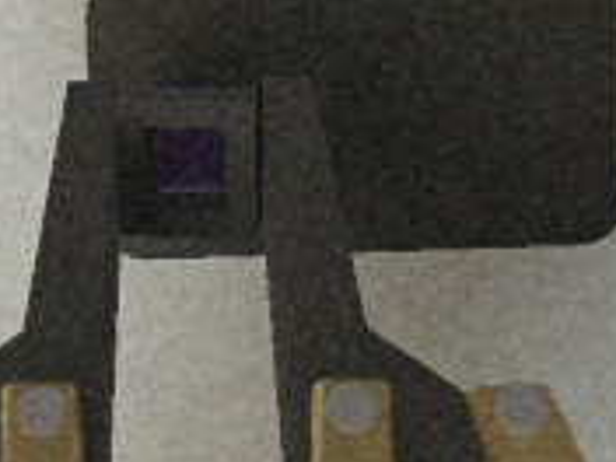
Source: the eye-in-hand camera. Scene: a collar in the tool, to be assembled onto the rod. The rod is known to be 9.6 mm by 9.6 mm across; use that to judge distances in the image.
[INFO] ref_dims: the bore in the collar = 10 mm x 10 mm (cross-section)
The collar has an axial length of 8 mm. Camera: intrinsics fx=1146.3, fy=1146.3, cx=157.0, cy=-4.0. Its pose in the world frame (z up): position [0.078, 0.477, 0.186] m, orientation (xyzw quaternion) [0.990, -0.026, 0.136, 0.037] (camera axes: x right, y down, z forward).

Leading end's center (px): [195, 153]
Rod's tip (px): [186, 153]
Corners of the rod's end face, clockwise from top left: [160, 130], [209, 128], [211, 177], [162, 178]
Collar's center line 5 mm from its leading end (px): [189, 162]
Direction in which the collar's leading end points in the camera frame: [0.18, -0.09, 0.98]

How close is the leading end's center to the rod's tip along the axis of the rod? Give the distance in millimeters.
Unclear from nearly end-on: roughly 0 to 12 mm. A side view would settle it.
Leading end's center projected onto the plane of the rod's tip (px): [195, 150]

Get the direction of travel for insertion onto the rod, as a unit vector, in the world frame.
[0.29, 0.00, -0.96]

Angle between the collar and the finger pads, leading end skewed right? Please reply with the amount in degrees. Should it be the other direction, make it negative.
9

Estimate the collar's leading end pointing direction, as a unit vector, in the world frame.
[0.44, 0.00, -0.90]

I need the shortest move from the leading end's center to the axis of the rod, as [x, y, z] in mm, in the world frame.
[-1.2, -0.3, -0.4]

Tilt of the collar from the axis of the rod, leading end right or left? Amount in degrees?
Right, 9°

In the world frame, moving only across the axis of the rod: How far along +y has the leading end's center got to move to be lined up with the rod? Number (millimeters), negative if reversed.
0
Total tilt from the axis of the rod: 9°
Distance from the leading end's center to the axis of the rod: 1 mm
